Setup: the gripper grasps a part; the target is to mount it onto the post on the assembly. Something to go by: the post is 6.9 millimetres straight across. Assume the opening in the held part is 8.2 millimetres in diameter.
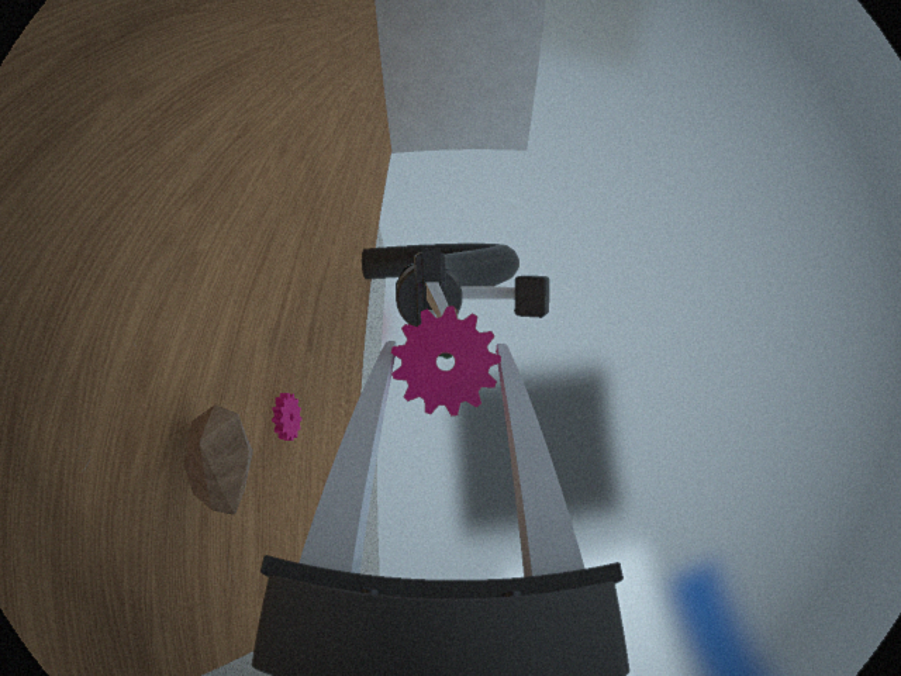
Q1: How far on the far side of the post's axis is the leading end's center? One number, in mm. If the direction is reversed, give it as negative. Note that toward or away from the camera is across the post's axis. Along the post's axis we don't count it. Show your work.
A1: Leading end at (445, 361), post at (446, 353)
Gap along the axis ≈ 8.9 mm
Pushed straight on, it lands at (446, 355)
Its miss has a component of 2.0 px away from the camera
Scale that way ≈ 1.95 px/mm
Offset = 2.0 / 1.95 = 1.0 mm
Final answer: 1.0

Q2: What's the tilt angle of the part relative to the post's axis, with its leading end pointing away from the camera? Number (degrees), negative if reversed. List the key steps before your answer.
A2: Leading end at (445, 361)
10 mm back along its center line: (445, 361)
If it were straight, that would be at (444, 369)
The difference has a component of 7.9 px towards the camera
At about 2.17 px/mm, that's 7.9 / 2.17 = 3.6 mm
Its tail end leans asin(3.6 / 10) = 21° that way, so its leading end points away from the camera
Final answer: 21
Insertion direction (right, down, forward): [0.03, -0.28, 0.96]
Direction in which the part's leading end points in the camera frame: [-0.02, 0.09, 1.00]
